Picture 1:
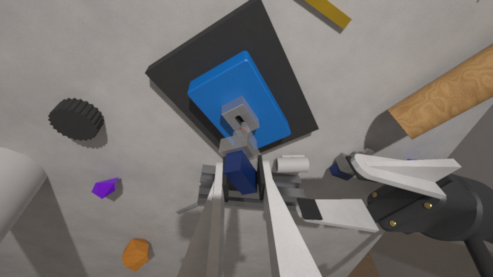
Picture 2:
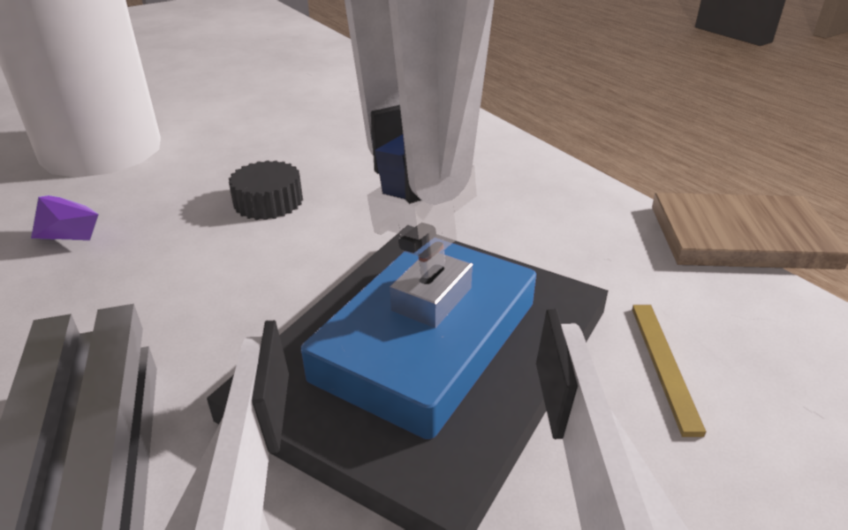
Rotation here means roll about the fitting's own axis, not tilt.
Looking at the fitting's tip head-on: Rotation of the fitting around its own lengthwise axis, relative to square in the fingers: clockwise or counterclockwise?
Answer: Clockwise
